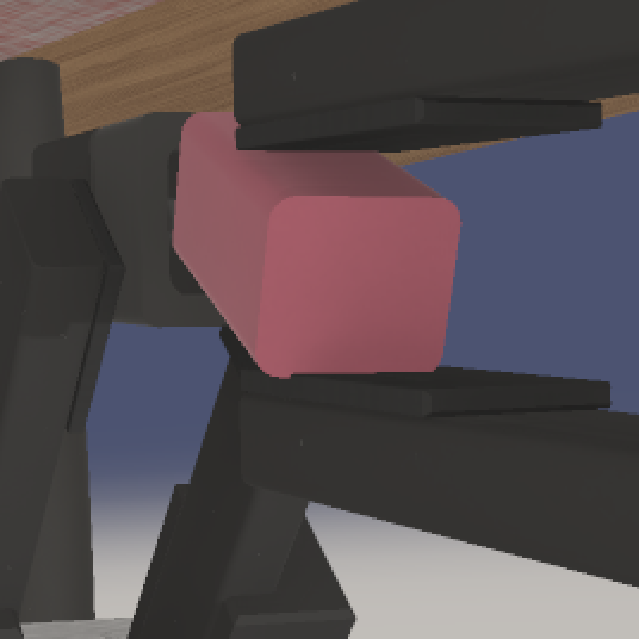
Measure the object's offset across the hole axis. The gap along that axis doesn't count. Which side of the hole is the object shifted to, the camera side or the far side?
The camera side, 1 mm.

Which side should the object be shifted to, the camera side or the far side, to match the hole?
The far side, 1 mm.

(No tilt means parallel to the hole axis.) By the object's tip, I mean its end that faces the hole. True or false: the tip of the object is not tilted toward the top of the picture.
False

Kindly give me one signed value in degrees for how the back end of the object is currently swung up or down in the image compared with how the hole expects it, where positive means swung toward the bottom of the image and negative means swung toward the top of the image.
+18°

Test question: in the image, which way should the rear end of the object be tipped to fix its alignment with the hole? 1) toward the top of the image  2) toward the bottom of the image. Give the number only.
1

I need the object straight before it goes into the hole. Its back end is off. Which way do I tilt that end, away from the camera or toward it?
Away from the camera.

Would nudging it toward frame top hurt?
Yes
